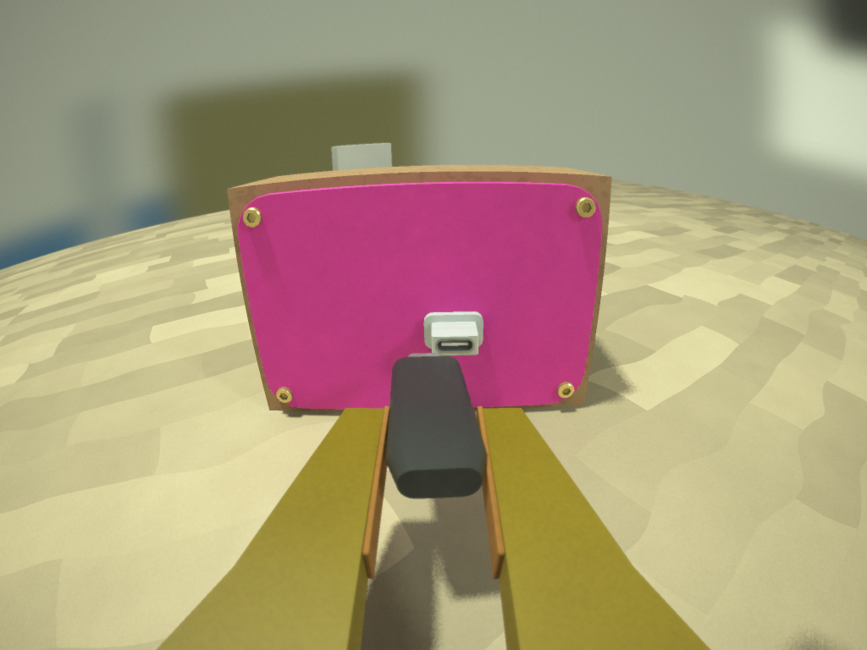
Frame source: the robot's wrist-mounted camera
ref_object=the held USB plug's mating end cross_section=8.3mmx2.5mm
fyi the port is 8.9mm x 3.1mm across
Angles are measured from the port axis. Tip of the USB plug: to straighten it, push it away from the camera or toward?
Toward

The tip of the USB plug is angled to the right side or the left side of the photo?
It is angled to the left side.

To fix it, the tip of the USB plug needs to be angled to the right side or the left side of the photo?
It needs to be angled to the right side.

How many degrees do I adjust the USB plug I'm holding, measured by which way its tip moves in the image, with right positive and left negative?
3.8°

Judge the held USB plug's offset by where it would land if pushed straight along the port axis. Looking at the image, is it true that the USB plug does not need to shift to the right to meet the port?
No

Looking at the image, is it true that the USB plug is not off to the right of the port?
Yes

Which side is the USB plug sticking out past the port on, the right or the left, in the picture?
left
